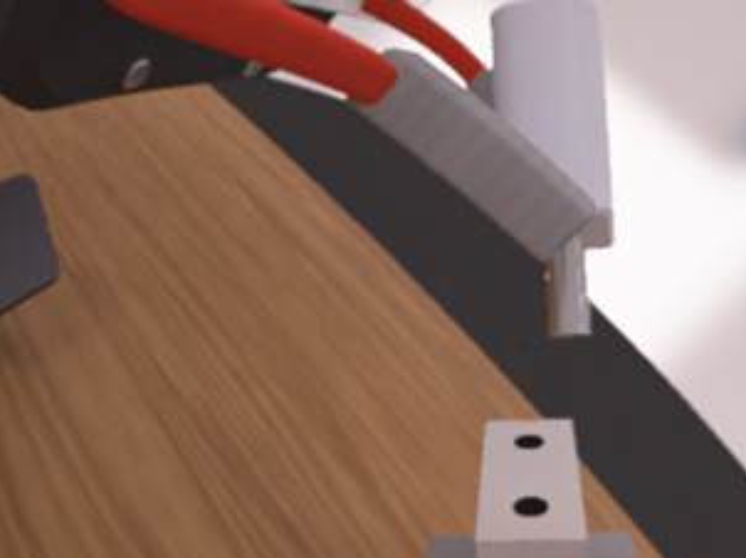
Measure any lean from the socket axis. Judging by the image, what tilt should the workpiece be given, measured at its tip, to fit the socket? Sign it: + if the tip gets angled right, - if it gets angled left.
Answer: -2°
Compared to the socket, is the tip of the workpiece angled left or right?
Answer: Right.
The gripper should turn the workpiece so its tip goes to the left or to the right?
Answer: So the tip goes to the left.
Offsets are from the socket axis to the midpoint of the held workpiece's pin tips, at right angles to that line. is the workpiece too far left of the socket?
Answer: no
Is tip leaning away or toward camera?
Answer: toward
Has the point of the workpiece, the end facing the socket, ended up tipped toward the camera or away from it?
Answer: Toward the camera
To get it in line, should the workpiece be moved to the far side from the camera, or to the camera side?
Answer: To the camera side, 2.8 mm.
